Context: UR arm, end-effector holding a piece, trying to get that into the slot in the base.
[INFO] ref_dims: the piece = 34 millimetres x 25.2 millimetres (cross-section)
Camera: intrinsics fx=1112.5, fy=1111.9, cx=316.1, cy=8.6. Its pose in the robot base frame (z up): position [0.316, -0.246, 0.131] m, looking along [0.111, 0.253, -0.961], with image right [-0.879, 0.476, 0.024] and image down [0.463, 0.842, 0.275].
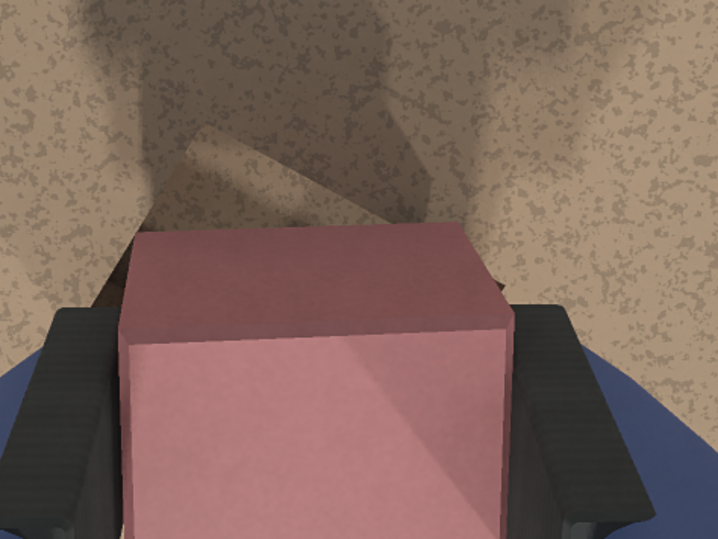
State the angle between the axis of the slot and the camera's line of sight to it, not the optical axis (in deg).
31.1
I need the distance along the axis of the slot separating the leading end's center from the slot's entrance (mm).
4
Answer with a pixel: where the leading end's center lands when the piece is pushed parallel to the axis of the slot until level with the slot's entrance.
x=298, y=313
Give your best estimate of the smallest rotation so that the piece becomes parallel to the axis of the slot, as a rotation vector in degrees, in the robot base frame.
[-3, 7, 0]
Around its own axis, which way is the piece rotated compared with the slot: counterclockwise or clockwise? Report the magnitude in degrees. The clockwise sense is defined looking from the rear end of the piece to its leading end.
30.5° counterclockwise
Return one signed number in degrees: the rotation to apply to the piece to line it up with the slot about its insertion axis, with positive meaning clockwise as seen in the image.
30.5
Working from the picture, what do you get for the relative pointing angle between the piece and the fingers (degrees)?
7.4
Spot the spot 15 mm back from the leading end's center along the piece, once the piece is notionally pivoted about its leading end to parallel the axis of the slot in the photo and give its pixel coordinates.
x=299, y=423
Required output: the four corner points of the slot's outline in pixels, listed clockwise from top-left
x=203, y=121, x=505, y=285, x=365, y=480, x=72, y=335
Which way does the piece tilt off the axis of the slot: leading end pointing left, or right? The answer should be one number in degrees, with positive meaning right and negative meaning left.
-4.1
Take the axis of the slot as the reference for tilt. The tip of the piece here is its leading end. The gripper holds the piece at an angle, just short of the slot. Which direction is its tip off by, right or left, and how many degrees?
Left, 4.1 degrees
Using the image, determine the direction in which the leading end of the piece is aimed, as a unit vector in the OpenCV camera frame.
[-0.09, -0.17, 0.98]
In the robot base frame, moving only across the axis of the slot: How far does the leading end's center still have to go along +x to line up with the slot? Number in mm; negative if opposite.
1
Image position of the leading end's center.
x=298, y=334
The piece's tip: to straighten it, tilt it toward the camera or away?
Toward, by 6.2°.
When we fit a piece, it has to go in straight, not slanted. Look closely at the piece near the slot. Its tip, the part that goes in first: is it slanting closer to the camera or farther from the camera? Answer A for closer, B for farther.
B
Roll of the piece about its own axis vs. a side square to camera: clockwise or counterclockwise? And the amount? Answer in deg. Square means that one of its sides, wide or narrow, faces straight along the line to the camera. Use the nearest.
9.0° clockwise
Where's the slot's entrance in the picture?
x=289, y=310
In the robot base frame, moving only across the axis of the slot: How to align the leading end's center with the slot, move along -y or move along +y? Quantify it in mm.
1 mm -y
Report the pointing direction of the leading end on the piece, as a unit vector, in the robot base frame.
[0.11, 0.06, -0.99]
